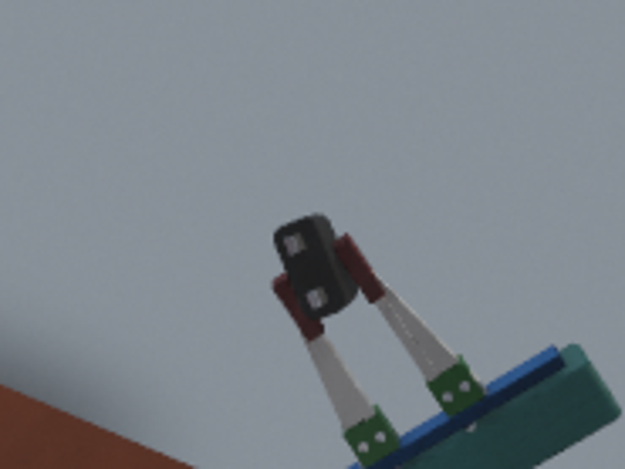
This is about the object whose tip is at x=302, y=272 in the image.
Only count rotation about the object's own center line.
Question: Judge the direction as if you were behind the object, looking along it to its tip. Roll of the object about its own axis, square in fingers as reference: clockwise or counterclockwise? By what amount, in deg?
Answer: counterclockwise, 10 degrees
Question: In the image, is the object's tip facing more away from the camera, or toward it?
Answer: toward
